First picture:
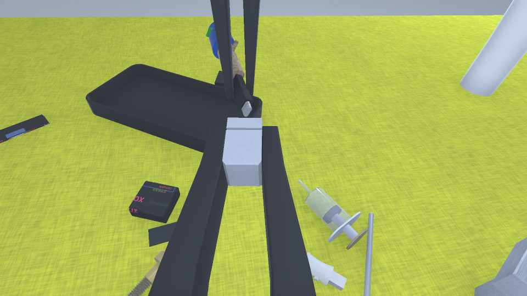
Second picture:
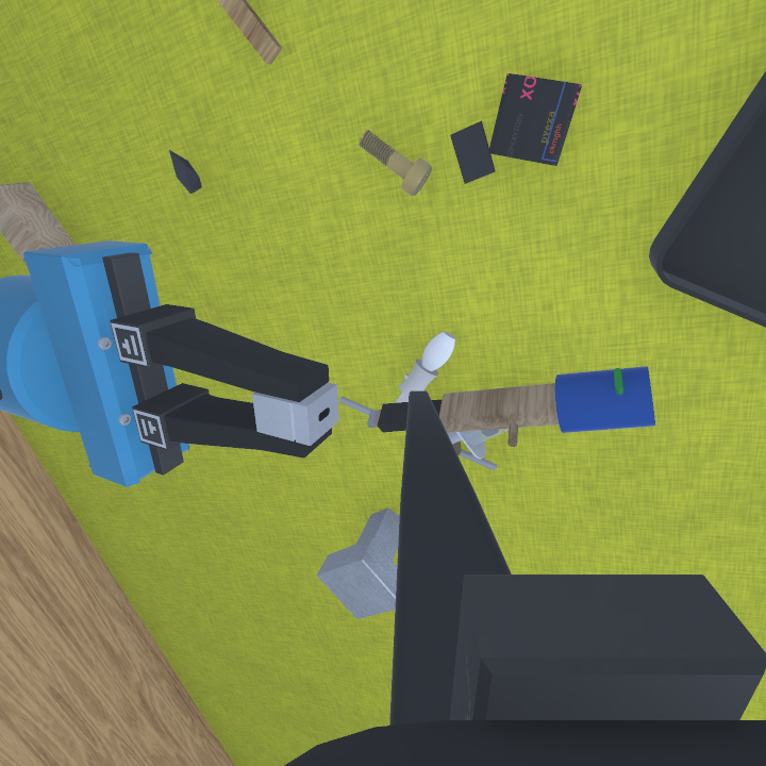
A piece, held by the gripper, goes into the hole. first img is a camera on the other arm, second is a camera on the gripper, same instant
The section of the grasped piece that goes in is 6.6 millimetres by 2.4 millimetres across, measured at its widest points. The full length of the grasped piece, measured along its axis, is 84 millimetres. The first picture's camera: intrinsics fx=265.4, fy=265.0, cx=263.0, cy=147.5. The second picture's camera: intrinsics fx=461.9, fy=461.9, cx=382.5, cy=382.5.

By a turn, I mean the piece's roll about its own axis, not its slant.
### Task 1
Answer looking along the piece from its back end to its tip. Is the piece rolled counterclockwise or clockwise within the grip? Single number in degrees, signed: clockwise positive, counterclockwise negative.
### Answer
-31
